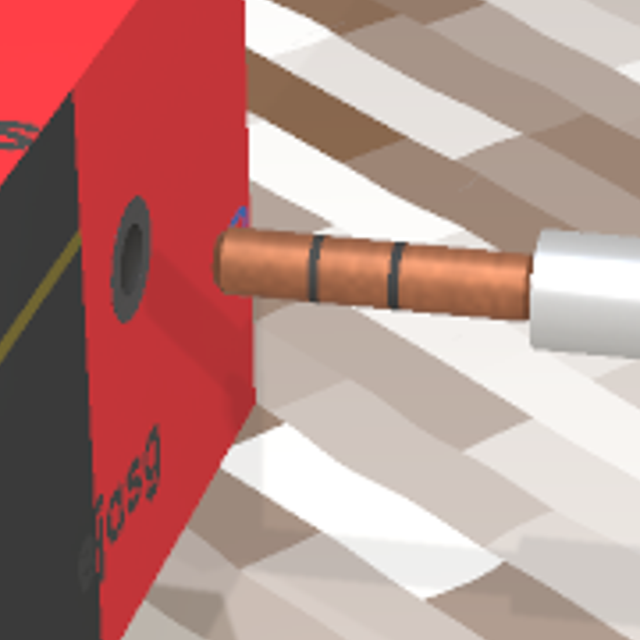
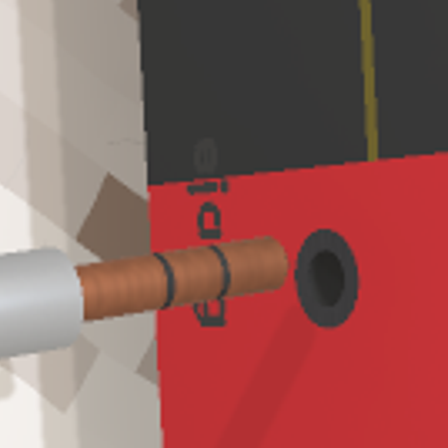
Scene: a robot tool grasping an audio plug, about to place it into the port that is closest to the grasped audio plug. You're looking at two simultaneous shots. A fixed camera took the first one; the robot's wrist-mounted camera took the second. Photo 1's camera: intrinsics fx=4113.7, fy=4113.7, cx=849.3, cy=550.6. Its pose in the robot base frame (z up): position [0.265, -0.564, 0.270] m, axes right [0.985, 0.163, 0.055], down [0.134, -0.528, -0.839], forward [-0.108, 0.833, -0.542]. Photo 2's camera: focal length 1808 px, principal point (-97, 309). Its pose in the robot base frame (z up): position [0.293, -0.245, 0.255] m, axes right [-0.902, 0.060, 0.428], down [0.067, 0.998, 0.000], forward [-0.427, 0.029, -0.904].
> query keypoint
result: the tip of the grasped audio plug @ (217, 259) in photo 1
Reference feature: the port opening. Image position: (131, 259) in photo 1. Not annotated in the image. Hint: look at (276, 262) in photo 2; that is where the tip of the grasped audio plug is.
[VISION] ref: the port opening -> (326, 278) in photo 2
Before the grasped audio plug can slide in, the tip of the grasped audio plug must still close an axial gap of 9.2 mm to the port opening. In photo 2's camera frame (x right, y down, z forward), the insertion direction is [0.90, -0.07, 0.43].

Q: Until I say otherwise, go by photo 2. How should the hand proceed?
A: Tilt the audio plug's tail end 4° up in the image, pivoting on its tip. Move the audio plug 2 mm down in the image and 3 mm farther from the camera. Then push it straight in.
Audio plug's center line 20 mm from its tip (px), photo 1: (431, 279)
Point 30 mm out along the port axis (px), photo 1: (443, 300)
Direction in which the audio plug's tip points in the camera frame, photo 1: [-0.99, -0.10, 0.05]
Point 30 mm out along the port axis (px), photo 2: (114, 294)
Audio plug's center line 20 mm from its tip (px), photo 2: (133, 285)
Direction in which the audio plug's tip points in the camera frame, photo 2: [0.89, -0.14, 0.42]
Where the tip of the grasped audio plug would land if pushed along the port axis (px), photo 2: (339, 258)
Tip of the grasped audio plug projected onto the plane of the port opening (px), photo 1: (122, 246)
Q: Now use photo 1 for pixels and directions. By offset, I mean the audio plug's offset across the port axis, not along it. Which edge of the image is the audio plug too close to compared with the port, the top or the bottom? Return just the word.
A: top
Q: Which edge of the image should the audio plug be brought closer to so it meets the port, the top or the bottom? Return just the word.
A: bottom
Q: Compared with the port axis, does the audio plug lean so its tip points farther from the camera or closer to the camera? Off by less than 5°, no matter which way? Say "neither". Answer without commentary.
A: neither
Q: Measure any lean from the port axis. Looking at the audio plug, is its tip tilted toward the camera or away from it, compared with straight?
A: toward
